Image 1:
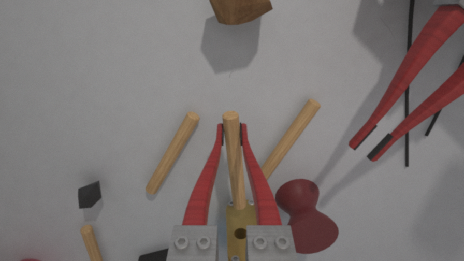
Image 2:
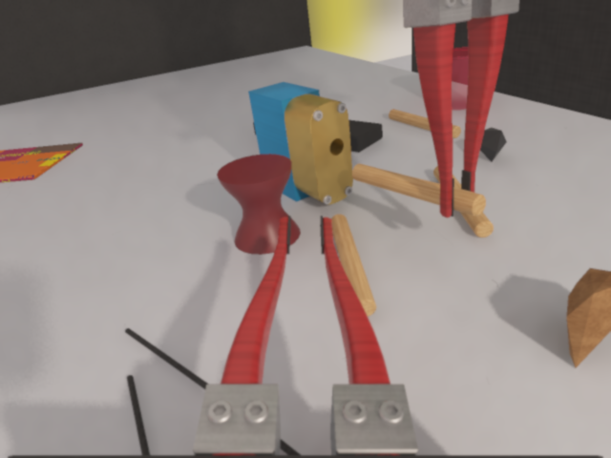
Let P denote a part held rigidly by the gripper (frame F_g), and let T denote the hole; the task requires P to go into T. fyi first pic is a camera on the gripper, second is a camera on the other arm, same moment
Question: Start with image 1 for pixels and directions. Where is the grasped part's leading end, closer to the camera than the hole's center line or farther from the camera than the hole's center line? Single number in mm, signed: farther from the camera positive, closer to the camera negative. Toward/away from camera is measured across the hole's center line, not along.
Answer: 11.1
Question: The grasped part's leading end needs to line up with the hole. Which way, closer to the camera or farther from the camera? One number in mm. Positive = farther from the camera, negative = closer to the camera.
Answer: -11.1
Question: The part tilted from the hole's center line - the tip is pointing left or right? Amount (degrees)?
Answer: 3.2° right
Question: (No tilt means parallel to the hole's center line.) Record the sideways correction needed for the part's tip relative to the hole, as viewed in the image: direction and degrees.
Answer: Left, 3.2°
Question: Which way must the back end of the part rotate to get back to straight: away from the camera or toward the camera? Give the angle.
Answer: Away from the camera, 3.7°
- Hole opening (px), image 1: (240, 233)
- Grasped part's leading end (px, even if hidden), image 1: (239, 205)
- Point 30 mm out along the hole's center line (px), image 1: (240, 205)
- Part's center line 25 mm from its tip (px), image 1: (237, 182)
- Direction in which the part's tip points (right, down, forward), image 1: [0.09, 0.83, 0.55]
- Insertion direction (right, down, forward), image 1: [0.03, 0.87, 0.50]
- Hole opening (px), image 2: (336, 146)
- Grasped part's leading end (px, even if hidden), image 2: (357, 171)
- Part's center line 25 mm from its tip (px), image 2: (388, 180)
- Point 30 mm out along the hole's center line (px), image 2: (368, 158)
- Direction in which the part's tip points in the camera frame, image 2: [-0.60, -0.28, 0.75]
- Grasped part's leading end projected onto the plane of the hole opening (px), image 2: (337, 163)
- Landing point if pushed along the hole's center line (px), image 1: (240, 222)
